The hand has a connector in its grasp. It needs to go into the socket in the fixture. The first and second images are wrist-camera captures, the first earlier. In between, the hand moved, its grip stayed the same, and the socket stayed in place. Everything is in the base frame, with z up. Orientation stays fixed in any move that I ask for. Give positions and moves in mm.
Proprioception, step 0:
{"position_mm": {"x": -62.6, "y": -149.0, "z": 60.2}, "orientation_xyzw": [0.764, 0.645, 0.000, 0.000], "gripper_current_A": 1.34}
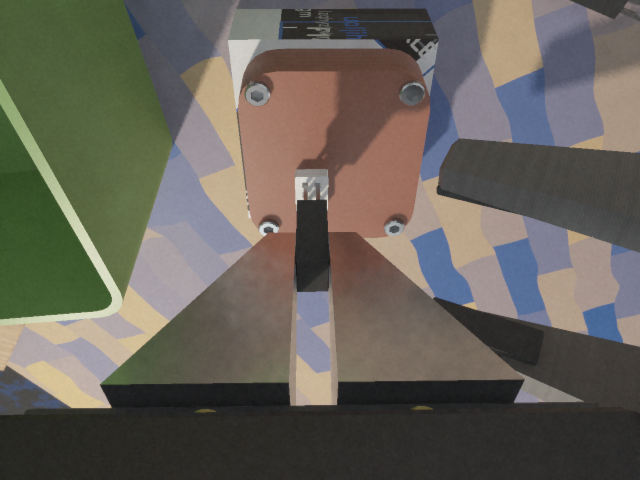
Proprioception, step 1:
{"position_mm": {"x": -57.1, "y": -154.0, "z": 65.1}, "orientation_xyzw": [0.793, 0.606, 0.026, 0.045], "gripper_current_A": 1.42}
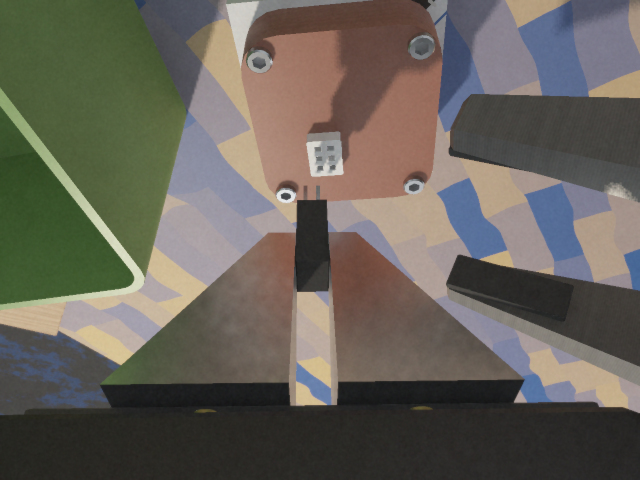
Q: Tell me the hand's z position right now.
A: 65.1
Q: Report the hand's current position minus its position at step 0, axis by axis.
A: {"x": 5.5, "y": -5.0, "z": 4.9}
